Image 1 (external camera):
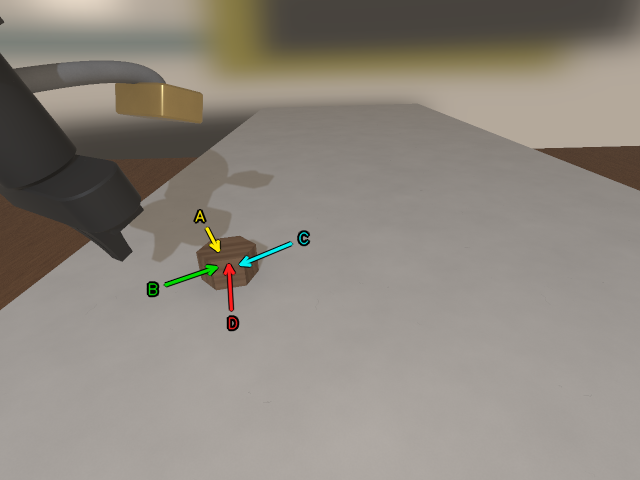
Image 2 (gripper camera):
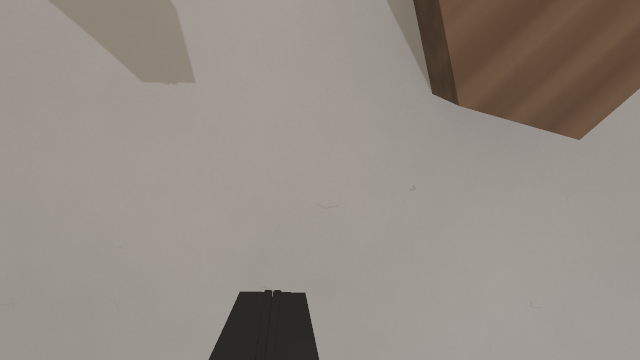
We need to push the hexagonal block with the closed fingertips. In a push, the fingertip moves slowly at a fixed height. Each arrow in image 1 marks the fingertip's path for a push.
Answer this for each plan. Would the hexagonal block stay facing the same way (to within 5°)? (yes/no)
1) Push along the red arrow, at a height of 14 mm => yes
